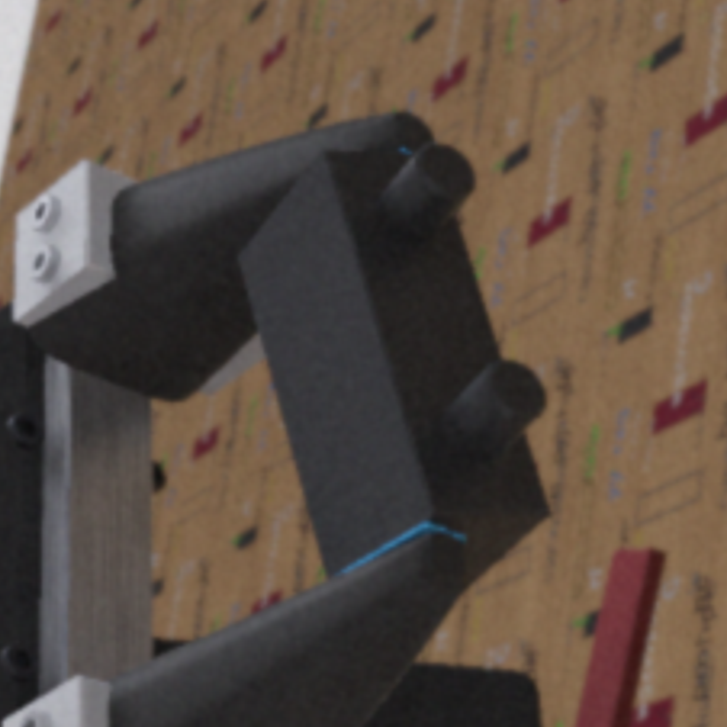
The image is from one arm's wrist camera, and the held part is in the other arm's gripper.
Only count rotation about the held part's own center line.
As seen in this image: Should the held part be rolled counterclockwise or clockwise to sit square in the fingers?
clockwise
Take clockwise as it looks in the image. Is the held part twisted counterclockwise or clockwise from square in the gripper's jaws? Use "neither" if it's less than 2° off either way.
counterclockwise
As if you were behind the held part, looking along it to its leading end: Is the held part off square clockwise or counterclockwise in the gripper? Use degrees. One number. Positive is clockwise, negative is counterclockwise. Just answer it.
14
